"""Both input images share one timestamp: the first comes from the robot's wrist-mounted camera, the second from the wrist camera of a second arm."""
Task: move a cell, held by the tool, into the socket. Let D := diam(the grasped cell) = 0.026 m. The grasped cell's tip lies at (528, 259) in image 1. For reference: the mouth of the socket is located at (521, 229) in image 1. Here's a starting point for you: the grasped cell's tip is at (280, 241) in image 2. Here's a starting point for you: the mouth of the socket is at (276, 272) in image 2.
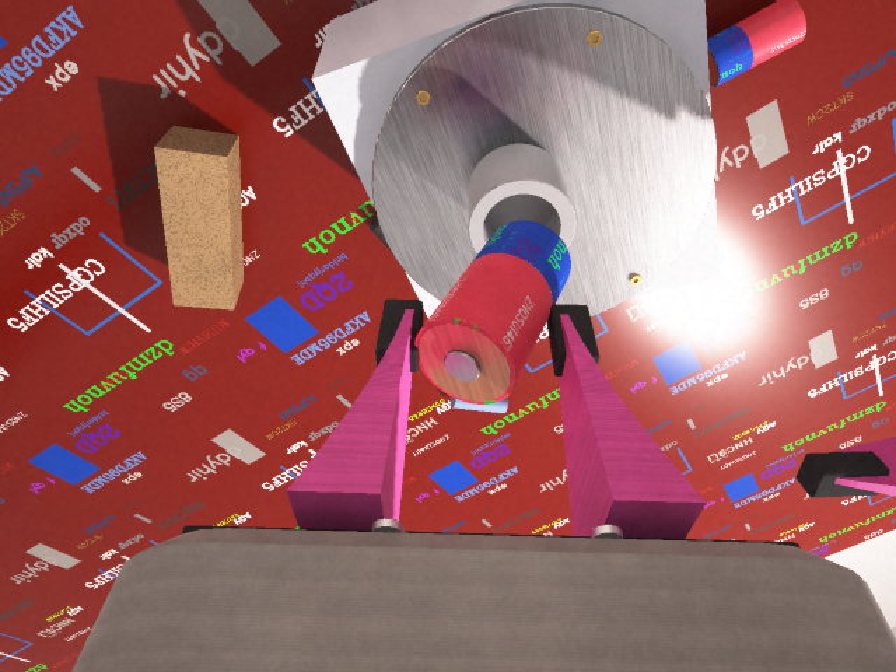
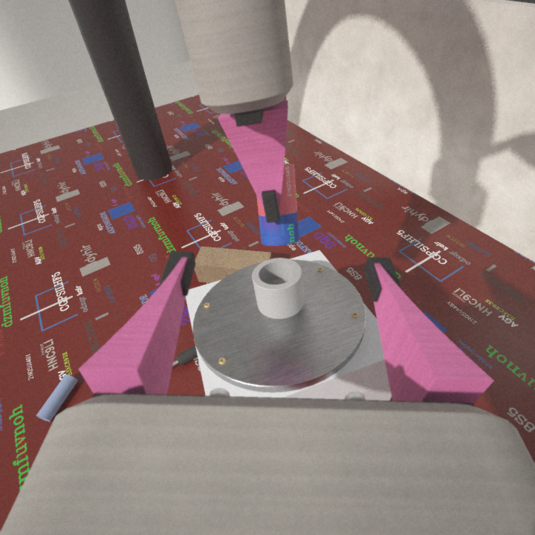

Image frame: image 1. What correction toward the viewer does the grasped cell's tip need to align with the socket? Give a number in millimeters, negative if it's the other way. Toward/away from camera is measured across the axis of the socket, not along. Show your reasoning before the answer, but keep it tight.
Image 1: tip at (528, 259), socket at (521, 229)
Image 2: tip at (280, 241), socket at (276, 272)
Let g be the gap along the axis, d the offset away from image 1's camera, and s the offset to the right in image 1
s ≈ 1.0 mm
In image 1 it looks 9.0 mm out along the axis: 0.51 g + 0.86 d = 9.0
In image 2 it looks 20.6 mm out along the axis: 0.78 g - 0.07 d - 0.62 s = 20.6
Solving: g = 26.7 mm, d = -5.4 mm
So: -5.4
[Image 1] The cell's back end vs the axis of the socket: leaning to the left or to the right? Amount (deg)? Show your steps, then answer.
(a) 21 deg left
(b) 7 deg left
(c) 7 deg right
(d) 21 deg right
Tip at (528, 259)
50 mm back along its center line: (463, 364)
If it were straight, that would be at (544, 379)
The difference has a component of 78.8 px to the left
At about 4.3 px/mm, that's 78.8 / 4.3 = 18.3 mm
Its back end leans asin(18.3 / 50) = 21° that way, so its tip points to the right
So: a
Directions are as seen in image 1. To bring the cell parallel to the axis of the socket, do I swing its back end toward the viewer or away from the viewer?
away
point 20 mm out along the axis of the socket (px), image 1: (525, 262)
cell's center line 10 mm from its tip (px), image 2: (279, 227)
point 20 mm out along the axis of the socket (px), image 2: (273, 250)
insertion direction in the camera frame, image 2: [0.13, 0.78, 0.61]
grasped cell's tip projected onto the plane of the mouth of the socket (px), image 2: (284, 272)
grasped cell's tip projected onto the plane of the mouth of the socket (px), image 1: (522, 215)
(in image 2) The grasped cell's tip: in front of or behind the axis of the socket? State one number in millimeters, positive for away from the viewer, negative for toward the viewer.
-0.3
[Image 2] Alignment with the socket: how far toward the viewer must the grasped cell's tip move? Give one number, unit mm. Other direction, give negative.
-0.3
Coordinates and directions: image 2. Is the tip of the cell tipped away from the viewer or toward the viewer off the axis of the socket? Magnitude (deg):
toward, 22 deg
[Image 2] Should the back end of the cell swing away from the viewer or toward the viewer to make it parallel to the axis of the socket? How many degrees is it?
toward, 22 deg
